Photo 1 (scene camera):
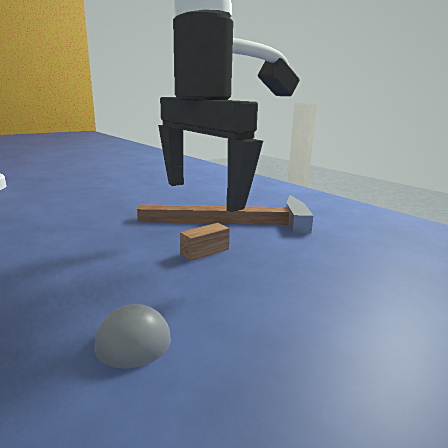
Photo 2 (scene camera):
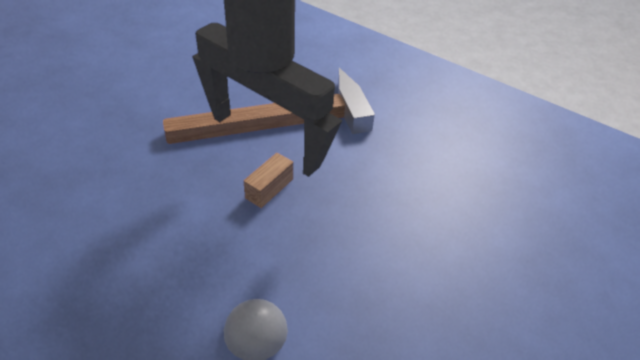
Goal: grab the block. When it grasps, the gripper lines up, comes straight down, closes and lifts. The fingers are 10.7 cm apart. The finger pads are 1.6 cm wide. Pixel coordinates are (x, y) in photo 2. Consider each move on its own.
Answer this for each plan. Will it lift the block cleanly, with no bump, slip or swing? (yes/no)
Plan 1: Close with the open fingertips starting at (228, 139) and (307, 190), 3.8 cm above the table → no
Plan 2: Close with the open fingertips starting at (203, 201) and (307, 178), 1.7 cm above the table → no
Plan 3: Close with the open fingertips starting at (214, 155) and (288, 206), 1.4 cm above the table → yes
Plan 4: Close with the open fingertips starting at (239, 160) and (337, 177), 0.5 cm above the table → no
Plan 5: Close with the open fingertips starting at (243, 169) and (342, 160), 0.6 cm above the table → no
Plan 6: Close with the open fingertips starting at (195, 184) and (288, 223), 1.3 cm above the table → no
